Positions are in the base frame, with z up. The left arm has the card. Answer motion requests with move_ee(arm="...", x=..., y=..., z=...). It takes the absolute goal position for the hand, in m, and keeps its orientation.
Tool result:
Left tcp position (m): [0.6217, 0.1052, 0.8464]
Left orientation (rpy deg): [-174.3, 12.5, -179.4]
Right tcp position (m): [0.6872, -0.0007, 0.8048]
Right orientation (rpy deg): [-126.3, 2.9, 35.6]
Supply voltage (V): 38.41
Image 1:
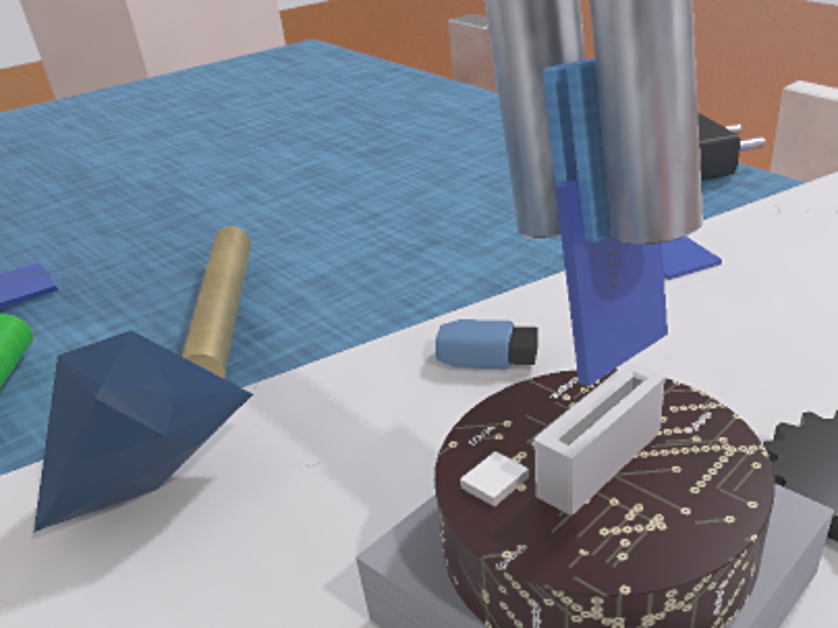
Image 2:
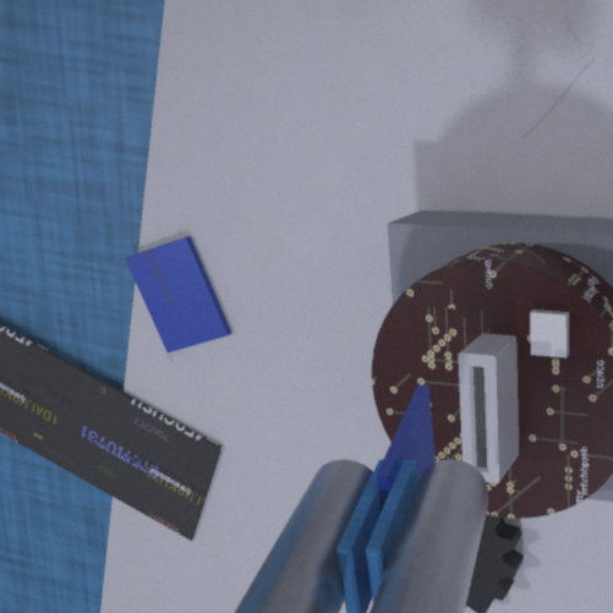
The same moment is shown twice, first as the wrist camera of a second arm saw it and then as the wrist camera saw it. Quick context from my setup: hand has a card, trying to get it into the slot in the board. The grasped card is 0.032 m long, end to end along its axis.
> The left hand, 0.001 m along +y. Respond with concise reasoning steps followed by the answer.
Now at [0.6217, 0.1052, 0.8464]
Move by [0.0000, 0.0010, 0.0000]
x: 0.6217 + 0.0000 = 0.6217
y: 0.1052 + 0.0010 = 0.1062
z: 0.8464 + 0.0000 = 0.8464
=> move_ee(arm="left", x=0.6217, y=0.1062, z=0.8464)
